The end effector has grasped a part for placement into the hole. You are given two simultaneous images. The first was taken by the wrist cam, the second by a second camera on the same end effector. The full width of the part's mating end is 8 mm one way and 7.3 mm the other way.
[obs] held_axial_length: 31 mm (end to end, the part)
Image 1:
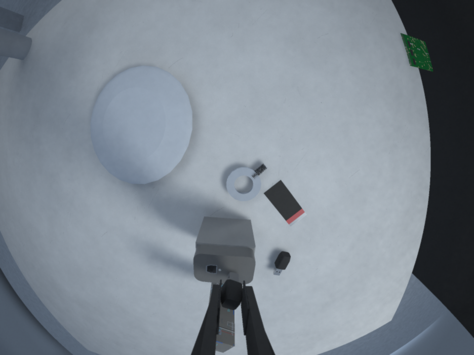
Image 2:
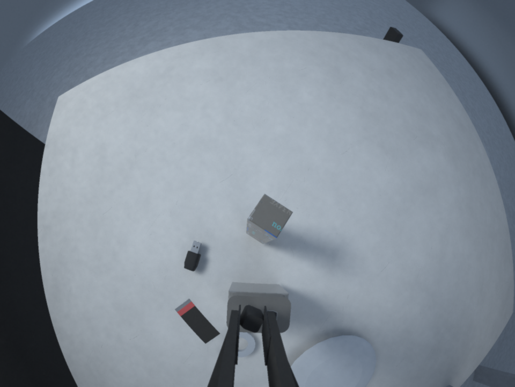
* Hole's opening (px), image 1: (211, 269)
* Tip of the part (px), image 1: (232, 275)
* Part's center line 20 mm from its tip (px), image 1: (231, 293)
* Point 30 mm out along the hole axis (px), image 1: (207, 296)
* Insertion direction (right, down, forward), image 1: [-0.01, -0.23, 0.97]
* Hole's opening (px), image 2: (271, 316)
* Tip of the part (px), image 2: (249, 310)
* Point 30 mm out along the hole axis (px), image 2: (277, 329)
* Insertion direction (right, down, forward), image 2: [-0.06, 0.27, 0.96]
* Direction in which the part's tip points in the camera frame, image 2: [-0.09, 0.27, 0.96]
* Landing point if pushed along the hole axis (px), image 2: (249, 310)
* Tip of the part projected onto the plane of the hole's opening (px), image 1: (232, 274)

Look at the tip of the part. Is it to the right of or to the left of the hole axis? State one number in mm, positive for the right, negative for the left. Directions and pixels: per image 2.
-14.7

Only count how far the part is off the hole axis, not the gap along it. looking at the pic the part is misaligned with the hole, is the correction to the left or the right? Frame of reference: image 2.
to the right

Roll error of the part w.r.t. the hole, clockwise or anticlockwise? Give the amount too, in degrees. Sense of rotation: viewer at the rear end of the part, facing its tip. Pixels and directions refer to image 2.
Clockwise, 22 degrees

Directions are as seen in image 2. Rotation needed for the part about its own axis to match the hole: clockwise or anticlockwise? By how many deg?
Anticlockwise, 22 degrees

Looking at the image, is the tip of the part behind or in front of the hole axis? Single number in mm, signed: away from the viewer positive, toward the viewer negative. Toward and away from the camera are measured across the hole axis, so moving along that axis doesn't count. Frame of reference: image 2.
-9.3

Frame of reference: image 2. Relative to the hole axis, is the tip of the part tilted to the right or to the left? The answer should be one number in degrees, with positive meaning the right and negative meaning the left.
-2

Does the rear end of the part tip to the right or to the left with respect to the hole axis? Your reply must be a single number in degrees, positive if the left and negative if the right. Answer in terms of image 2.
-2

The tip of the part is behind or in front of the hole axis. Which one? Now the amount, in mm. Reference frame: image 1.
Behind, 4.2 mm

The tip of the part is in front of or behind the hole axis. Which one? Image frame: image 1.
Behind

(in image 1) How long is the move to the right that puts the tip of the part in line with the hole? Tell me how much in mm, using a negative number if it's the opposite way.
-16.9

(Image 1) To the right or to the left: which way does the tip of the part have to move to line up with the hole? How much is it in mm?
Left, 16.9 mm
